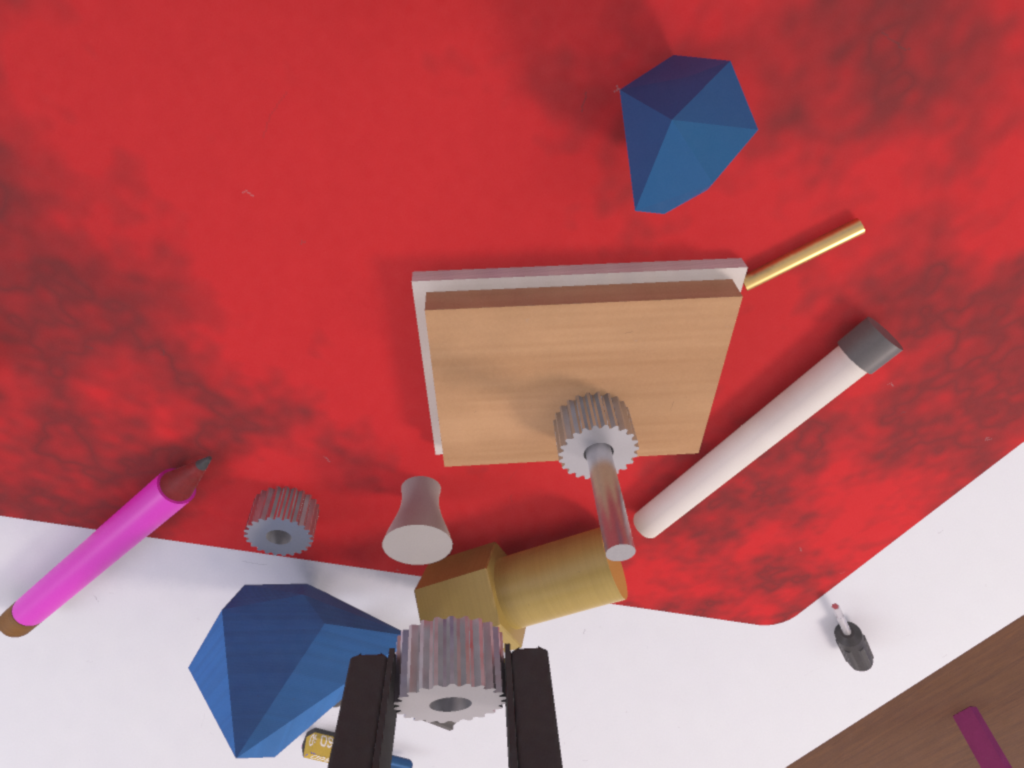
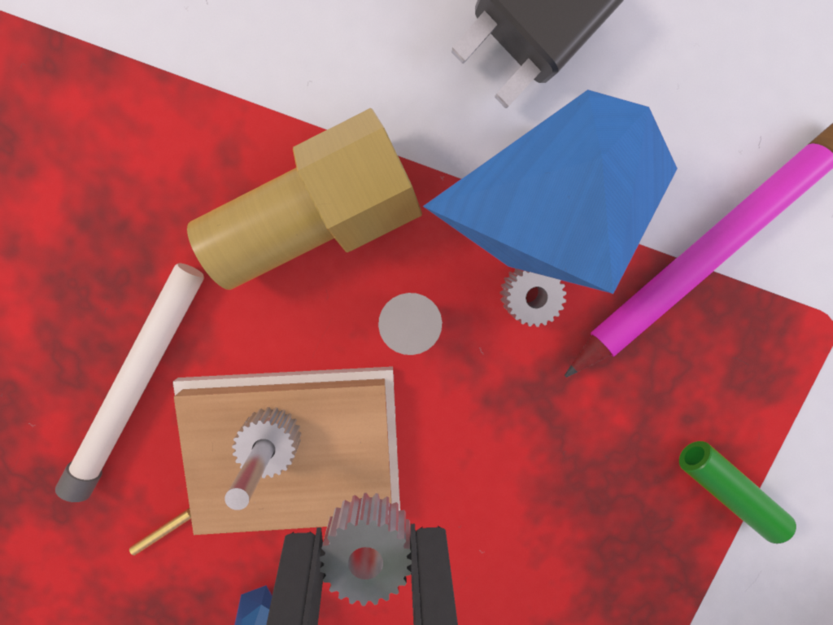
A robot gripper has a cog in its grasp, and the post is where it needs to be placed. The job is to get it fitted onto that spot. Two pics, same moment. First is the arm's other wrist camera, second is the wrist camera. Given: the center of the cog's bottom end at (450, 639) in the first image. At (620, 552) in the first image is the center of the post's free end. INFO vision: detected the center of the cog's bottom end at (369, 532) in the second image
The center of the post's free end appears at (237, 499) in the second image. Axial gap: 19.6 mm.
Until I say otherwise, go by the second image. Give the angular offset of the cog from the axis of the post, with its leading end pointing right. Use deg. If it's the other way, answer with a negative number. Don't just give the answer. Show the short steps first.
Leading end at (369, 532)
10 mm back along its center line: (366, 554)
If it were straight, that would be at (367, 556)
The difference has a component of 1.4 px left
At about 3.87 px/mm, that's 1.4 / 3.87 = 0.4 mm
Its rear end leans asin(0.4 / 10) = 2° that way, so its leading end points right
Final answer: 2

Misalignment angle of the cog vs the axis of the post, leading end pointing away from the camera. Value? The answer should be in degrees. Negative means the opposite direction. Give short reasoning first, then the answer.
If it were straight, the cog would be seen about 35° from end-on
It's seen about 32° from end-on
Its rear end leans 35 - 32 = 3° towards the camera, so its leading end points away from the camera
Final answer: 3

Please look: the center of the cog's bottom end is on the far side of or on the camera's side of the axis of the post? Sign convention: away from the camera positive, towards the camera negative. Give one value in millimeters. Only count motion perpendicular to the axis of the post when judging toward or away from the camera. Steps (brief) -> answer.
The second image: leading end at (369, 532), post at (237, 499)
The first image: leading end at (450, 639), post at (620, 552)
Let g be the gap along the axis, d the offset away from the second image's camera, and s the offset to the right in the second image
s ≈ 39.5 mm
In the second image it looks -6.1 mm out along the axis: 0.57 g + 0.8 d - 0.16 s = -6.1
In the first image it looks 11.4 mm out along the axis: 0.85 g - 0.44 d - 0.29 s = 11.4
Solving: g = 19.7 mm, d = -13.8 mm
Final answer: -13.8

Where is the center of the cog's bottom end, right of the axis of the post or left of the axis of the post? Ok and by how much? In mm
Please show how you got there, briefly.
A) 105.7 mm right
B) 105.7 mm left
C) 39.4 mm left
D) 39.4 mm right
Leading end at (369, 532), post at (237, 499)
Gap along the axis ≈ 19.6 mm
Pushed straight on, it lands at (372, 493)
Its miss has a component of 127.4 px right
Scale that way ≈ 3.23 px/mm
Offset = 127.4 / 3.23 = 39.4 mm
Final answer: D
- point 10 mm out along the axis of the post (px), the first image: (628, 589)
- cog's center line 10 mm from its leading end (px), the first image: (450, 686)
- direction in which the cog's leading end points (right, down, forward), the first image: [-0.08, -0.71, 0.70]
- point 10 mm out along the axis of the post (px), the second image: (226, 518)
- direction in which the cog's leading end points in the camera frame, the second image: [-0.03, -0.14, 0.99]
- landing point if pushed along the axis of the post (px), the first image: (451, 561)

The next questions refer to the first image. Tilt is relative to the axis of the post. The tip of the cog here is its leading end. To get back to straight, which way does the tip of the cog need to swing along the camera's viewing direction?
Away from the camera
